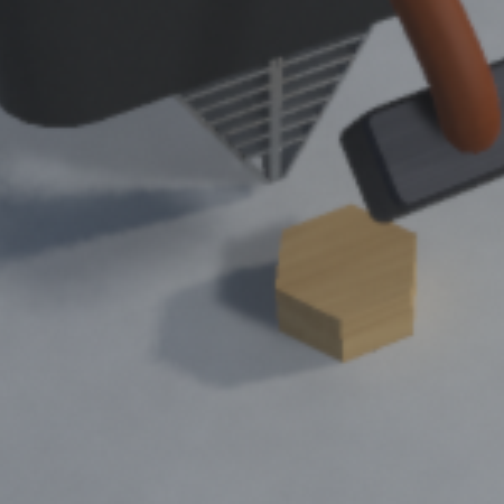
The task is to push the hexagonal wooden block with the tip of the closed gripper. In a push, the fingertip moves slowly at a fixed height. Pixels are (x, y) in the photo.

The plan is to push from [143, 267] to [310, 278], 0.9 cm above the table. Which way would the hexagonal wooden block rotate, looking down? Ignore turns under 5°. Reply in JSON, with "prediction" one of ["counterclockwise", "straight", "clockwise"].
{"prediction": "straight"}
